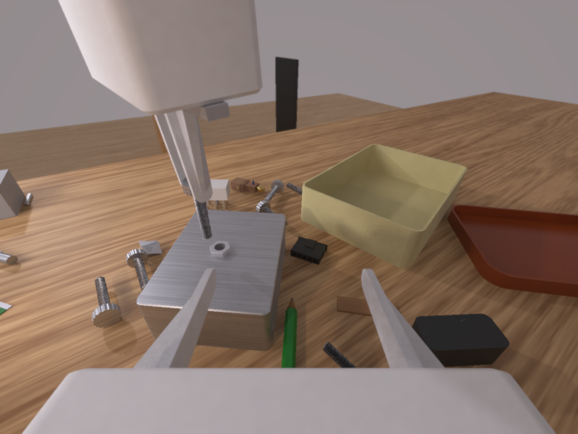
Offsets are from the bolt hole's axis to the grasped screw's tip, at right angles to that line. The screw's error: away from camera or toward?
Toward the camera.
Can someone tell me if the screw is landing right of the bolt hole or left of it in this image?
It's landing left of it.
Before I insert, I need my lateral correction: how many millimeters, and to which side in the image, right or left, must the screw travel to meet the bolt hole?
8 mm, right
